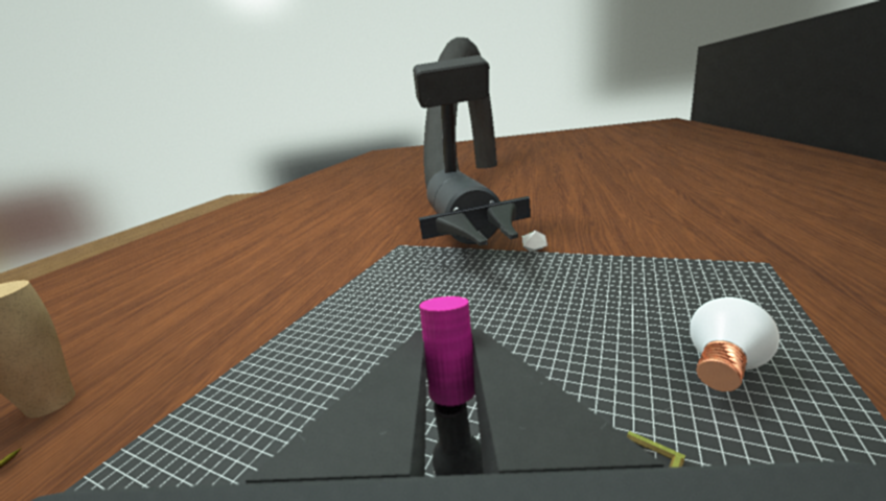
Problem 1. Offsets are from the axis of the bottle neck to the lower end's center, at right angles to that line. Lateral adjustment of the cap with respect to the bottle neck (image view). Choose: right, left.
Left
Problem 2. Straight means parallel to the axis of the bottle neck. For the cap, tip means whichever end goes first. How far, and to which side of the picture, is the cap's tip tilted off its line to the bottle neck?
3° to the left
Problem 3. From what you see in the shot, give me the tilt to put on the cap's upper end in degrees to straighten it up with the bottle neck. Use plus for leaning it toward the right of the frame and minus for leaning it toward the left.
-3°
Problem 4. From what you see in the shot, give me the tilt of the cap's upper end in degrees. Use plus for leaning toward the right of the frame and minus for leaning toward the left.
3°
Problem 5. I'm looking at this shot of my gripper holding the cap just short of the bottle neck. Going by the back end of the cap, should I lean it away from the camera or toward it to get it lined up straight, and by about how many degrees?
Toward the camera, 14°
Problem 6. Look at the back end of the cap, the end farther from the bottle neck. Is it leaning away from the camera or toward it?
Away
